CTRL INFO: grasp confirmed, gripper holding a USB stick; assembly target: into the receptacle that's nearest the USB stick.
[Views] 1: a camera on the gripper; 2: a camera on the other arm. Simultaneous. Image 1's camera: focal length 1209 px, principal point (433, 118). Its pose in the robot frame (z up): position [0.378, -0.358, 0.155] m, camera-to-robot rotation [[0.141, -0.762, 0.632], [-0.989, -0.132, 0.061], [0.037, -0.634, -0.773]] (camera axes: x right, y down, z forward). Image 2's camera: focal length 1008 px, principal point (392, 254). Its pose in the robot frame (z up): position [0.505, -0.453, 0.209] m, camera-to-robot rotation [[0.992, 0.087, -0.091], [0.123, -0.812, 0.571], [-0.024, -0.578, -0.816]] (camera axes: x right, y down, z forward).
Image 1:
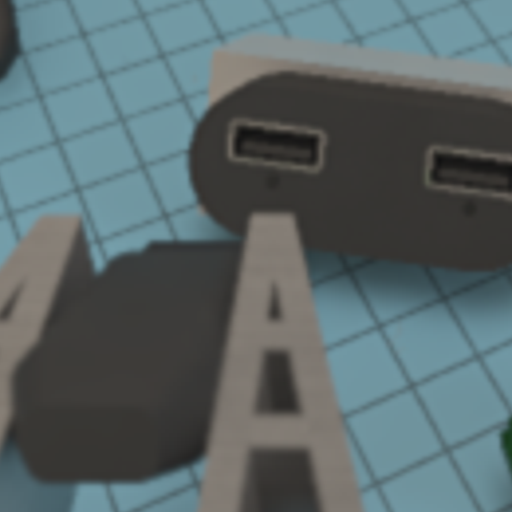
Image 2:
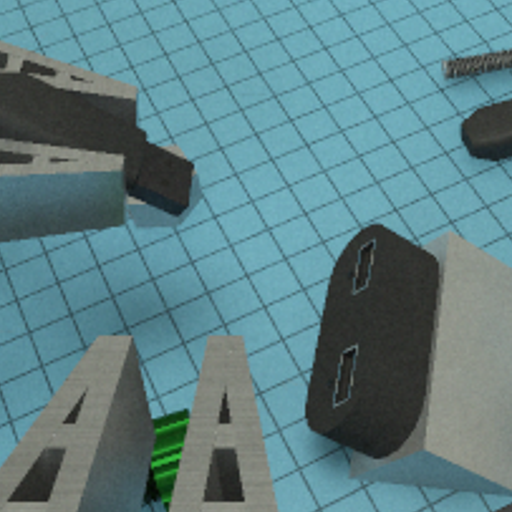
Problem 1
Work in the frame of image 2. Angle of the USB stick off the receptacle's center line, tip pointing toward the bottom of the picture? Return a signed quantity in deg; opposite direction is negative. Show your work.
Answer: Tip at (186, 190)
30 mm back along its center line: (48, 126)
If it were straight, that would be at (51, 116)
The difference has a component of 10.0 px toward the bottom of the picture
At about 5.23 px/mm, that's 10.0 / 5.23 = 1.9 mm
Its tail end leans asin(1.9 / 30) = 4° that way, so its tip points toward the top of the picture
=> -4

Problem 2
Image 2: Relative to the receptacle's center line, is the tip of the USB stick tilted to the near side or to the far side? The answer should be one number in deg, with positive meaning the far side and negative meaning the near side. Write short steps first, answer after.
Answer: If it were straight, the USB stick would be seen about 74° from end-on
It's seen about 71° from end-on
Its tail end leans 74 - 71 = 3° to the near side, so its tip points to the far side
=> 3

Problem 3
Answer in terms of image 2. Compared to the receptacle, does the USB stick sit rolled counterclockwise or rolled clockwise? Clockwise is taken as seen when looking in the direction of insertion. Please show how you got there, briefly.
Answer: Across its tip, its midline runs from (183, 212) to (189, 168)
Matched to the receptacle, that would run from (181, 214) to (191, 167)
So it's rolled about 7° counterclockwise
=> Counterclockwise

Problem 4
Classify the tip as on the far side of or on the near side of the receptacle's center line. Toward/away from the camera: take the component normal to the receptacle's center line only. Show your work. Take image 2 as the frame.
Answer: Image 2: tip at (186, 190), receptacle at (364, 266)
Image 1: tip at (207, 260), receptacle at (276, 145)
Let g be the gap along the axis, d the offset away from image 2's camera, and s the offset downward in image 2
s ≈ 4.0 mm
In image 2 it looks 39.6 mm out along the axis: 0.9 g + 0.44 d = 39.6
In image 1 it looks 13.3 mm out along the axis: 0.28 g + 0.96 d - 0.05 s = 13.3
Solving: g = 43.3 mm, d = 1.4 mm
=> Far side

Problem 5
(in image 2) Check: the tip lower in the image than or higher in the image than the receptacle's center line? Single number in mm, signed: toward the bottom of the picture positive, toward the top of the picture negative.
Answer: 4.0

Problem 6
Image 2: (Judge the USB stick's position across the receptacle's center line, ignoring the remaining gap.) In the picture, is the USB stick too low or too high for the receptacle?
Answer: It's too low in the picture.

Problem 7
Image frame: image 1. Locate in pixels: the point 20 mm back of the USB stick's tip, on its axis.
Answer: (165, 326)

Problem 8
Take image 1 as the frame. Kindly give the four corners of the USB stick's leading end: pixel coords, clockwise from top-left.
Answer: (148, 239), (264, 239), (265, 281), (150, 281)

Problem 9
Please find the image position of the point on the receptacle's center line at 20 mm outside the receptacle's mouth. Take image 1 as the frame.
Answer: (241, 176)

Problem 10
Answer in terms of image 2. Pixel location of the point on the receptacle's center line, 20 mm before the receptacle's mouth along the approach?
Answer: (291, 226)

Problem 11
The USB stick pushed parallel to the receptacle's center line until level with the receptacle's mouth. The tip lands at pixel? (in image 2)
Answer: (353, 281)

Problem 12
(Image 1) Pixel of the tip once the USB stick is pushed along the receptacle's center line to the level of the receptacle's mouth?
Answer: (290, 171)
